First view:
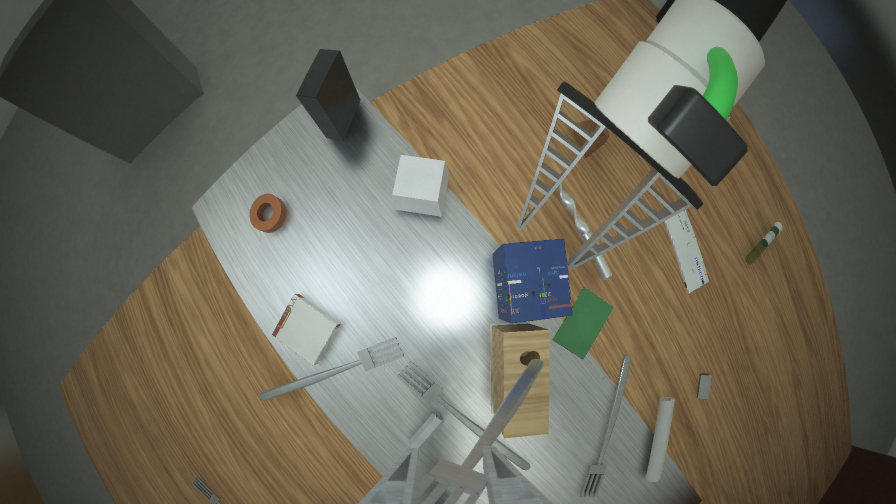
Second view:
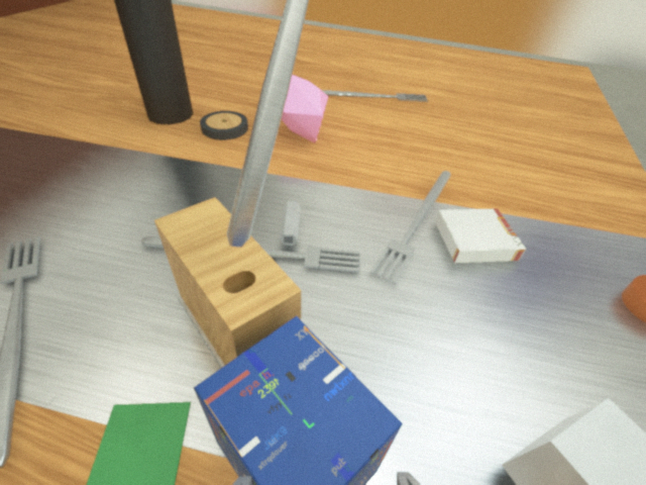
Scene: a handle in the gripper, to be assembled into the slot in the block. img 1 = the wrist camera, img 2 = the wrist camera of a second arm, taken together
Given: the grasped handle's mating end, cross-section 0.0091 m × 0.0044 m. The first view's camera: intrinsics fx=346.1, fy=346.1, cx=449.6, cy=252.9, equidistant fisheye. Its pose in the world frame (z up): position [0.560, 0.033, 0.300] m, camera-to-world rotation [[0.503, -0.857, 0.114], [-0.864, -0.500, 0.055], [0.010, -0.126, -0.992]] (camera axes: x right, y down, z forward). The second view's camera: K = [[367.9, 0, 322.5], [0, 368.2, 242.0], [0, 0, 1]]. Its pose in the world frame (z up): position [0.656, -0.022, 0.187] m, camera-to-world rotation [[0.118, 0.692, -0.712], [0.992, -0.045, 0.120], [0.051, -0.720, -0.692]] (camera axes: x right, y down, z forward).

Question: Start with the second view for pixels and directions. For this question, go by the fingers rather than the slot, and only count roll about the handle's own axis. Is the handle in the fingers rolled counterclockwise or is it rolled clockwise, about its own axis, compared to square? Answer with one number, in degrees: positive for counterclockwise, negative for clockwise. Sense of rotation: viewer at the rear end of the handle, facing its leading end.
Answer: -9
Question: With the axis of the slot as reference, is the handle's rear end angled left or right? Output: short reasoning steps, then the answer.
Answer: Leading end at [235, 245]
50 mm back along its center line: [269, 112]
If it were straight, that would be at [216, 120]
The difference has a component of 57.8 px right
At about 3.24 px/mm, that's 57.8 / 3.24 = 17.8 mm
Its rear end leans asin(17.8 / 50) = 21° that way, so its leading end points left
Final answer: Right
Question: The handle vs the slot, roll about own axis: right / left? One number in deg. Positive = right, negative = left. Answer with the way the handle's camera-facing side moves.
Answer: -12
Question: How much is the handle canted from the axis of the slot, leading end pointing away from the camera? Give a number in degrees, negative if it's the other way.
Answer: -20
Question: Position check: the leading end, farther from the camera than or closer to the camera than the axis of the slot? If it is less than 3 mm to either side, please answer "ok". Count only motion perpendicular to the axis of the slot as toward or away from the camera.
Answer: ok
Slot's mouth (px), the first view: [530, 358]
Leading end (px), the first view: [538, 361]
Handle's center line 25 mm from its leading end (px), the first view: [529, 376]
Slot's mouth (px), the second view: [239, 281]
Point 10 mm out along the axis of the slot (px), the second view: [236, 265]
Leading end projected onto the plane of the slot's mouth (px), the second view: [242, 284]
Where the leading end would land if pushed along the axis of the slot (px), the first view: [529, 355]
